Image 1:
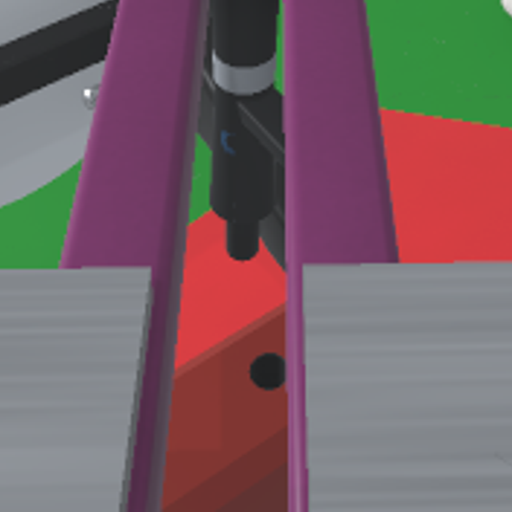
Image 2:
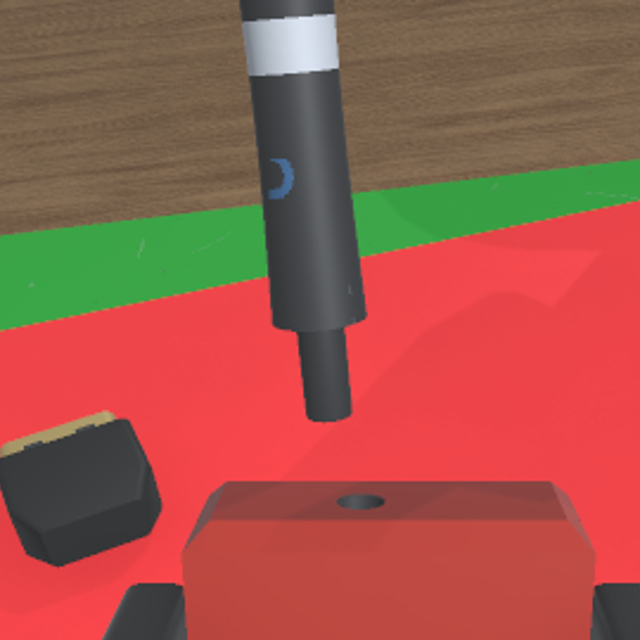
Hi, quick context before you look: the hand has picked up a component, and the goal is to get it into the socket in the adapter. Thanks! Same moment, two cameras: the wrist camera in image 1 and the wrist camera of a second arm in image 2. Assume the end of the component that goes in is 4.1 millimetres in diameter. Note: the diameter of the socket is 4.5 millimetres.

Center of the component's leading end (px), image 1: [242, 248]
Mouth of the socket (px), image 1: [269, 371]
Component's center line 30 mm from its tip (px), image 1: [244, 54]
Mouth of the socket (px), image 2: [360, 501]
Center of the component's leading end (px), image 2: [329, 415]
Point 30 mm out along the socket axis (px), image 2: [357, 177]
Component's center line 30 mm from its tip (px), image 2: [289, 32]
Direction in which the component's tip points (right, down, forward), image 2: [0.08, 0.89, 0.44]
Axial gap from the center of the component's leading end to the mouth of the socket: 11 mm
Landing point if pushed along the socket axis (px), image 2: [331, 534]
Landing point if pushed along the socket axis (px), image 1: [244, 303]

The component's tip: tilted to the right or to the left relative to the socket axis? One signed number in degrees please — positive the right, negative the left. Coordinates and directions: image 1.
-1

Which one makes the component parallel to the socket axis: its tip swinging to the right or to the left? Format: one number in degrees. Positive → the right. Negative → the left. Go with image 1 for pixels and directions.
1

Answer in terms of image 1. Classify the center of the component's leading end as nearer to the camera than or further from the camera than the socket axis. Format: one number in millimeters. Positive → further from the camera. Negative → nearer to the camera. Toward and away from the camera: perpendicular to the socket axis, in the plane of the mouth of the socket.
9

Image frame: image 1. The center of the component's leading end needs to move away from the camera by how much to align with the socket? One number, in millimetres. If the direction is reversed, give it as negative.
-9

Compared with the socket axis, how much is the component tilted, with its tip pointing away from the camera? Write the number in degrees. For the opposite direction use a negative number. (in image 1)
-6

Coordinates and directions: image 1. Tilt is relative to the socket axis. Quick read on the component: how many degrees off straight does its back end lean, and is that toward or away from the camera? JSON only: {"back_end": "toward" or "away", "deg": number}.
{"back_end": "away", "deg": 6}

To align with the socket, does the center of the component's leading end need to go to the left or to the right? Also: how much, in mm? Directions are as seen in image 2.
Right, 3 mm

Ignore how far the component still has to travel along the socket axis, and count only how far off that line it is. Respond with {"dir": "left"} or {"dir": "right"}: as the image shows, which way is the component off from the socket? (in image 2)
{"dir": "left"}
